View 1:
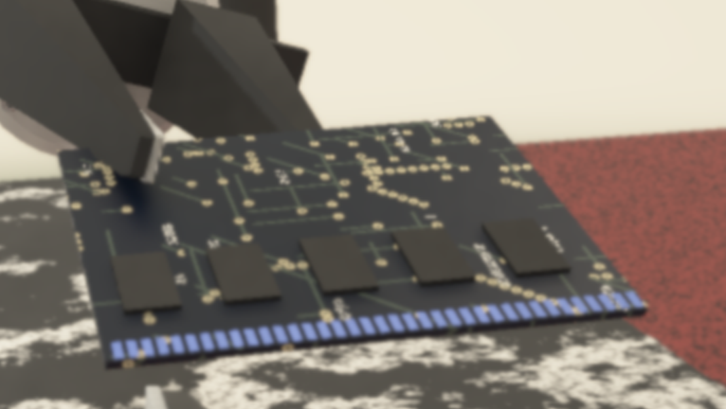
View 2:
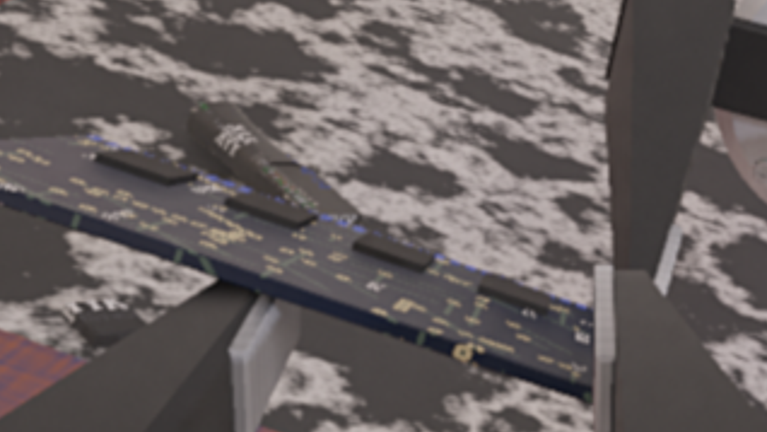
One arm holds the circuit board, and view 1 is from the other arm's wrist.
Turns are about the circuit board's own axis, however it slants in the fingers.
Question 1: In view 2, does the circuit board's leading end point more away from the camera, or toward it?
Away
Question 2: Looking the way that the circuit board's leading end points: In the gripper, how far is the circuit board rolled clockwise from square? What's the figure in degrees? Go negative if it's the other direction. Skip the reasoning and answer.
18
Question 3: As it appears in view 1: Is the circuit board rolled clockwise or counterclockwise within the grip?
Counterclockwise
